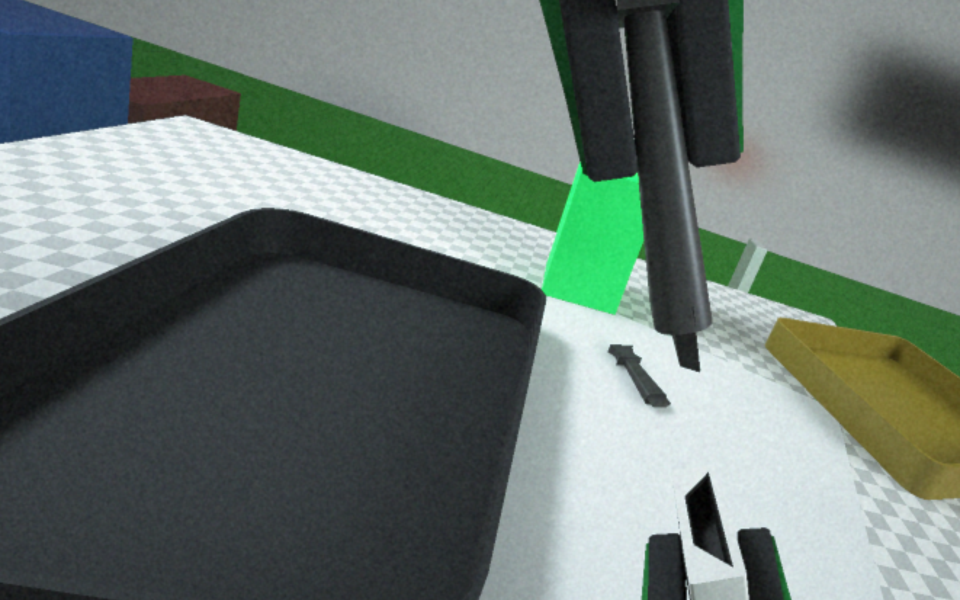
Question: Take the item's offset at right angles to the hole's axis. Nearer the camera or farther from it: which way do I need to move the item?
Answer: Farther from it.
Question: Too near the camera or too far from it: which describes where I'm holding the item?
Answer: Too near the camera.
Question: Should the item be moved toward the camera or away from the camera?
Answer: away from the camera
